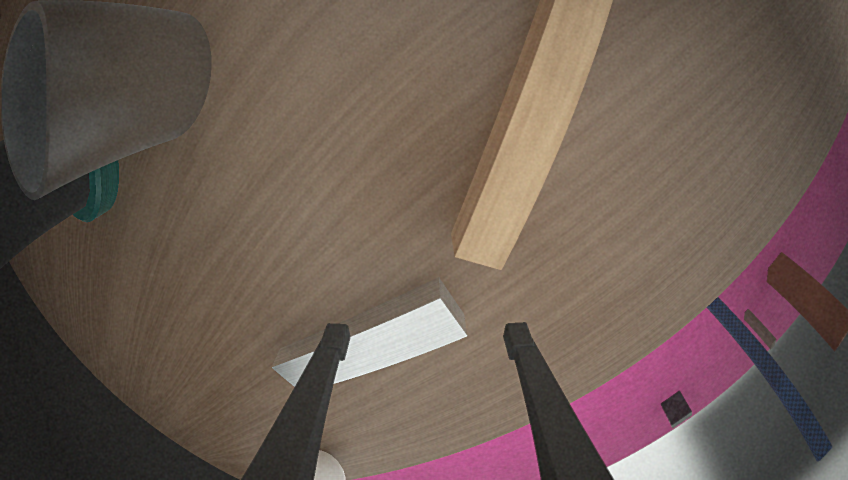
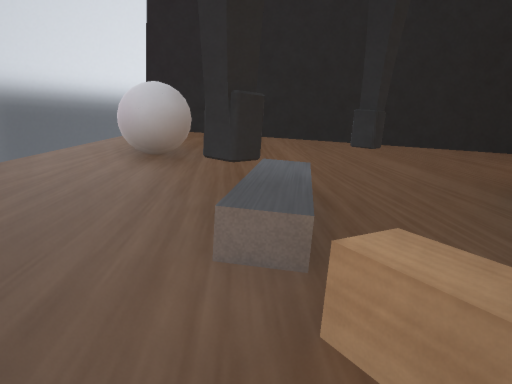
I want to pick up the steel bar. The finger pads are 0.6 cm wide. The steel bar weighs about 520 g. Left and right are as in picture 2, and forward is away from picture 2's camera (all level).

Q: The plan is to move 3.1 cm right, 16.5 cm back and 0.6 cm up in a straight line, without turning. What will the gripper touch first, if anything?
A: Nothing
